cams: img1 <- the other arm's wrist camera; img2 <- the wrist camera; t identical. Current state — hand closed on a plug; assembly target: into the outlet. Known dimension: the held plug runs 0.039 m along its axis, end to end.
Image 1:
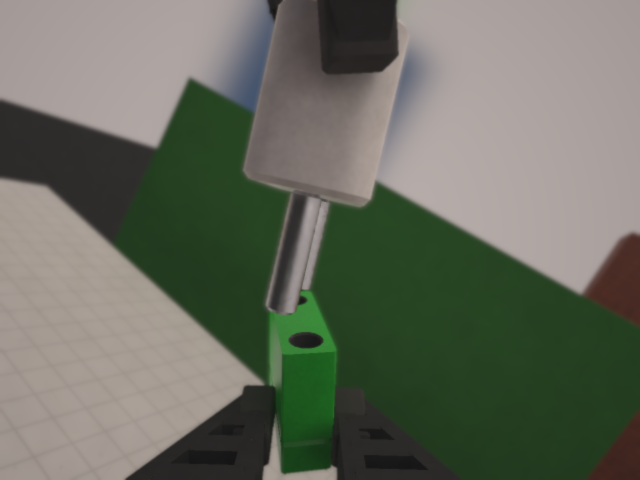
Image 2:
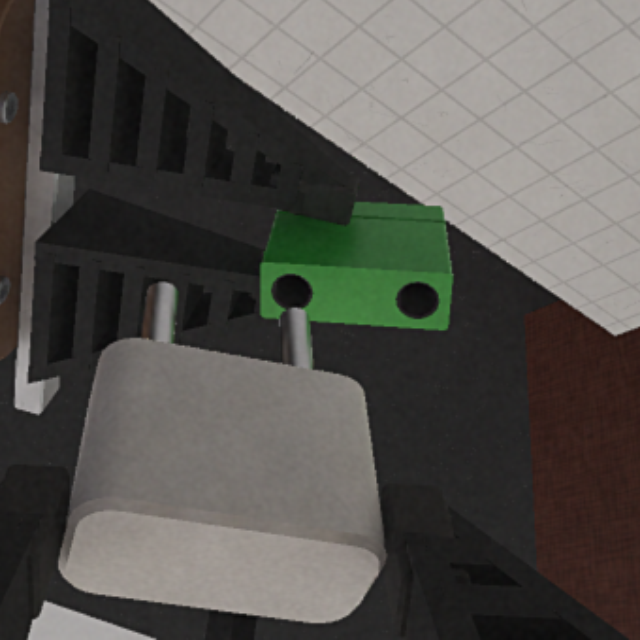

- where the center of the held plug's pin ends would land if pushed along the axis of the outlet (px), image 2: (242, 265)

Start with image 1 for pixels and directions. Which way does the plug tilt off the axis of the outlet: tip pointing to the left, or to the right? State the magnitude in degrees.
left, 12 deg

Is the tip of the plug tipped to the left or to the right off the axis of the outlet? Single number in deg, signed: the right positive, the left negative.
-12
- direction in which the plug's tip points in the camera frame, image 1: [-0.23, 0.97, 0.07]
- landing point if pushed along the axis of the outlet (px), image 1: (289, 363)

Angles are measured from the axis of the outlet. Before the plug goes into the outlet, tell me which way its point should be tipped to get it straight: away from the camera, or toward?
Away
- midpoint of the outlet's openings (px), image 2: (354, 296)

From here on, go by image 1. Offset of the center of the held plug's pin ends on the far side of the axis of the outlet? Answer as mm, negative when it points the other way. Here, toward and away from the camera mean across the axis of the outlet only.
-17.6

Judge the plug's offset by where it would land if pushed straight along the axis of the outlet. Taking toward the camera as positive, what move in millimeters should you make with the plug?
-17.6 mm
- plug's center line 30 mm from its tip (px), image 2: (224, 490)
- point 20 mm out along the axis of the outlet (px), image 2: (348, 373)
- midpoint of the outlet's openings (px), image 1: (298, 318)

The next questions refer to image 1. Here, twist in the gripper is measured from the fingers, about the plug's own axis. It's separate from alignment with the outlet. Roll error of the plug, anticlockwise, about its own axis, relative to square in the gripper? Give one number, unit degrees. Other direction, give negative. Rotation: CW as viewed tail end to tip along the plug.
-12
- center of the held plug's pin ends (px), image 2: (229, 304)
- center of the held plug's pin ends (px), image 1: (290, 298)
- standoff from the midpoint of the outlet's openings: 11.5 mm
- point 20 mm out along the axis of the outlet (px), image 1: (300, 222)

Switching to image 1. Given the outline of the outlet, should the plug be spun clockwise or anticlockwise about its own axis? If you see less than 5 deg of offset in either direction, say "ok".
anticlockwise
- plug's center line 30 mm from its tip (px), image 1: (332, 111)
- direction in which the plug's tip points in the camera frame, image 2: [-0.01, -0.58, 0.81]

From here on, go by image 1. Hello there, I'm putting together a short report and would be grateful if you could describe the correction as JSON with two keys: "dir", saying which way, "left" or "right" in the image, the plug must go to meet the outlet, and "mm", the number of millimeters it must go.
{"dir": "right", "mm": 1.6}

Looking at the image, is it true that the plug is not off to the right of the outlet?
Yes

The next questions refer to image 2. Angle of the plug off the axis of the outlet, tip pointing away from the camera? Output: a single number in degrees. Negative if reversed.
-12

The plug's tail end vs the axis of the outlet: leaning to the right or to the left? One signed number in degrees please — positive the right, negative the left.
10

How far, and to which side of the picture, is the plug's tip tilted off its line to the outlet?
10° to the left
